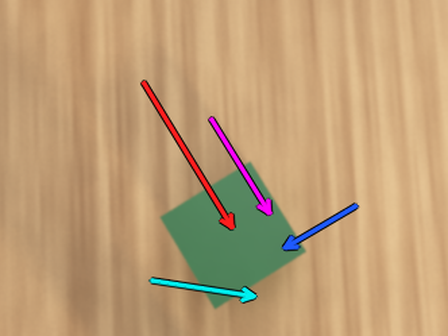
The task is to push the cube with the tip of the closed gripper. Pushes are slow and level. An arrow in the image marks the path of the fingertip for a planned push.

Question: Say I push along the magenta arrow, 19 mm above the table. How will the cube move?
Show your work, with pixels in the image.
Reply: The push goes from [211, 119] to [269, 212].
In the image, it goes mostly down.
The center of mass is at [236, 234].
The push's line passes right of the center of mass.
Pushing down, right of the center of mass, turns it clockwise.
Answer: It slides, and turns clockwise by about 45° (seen from above).
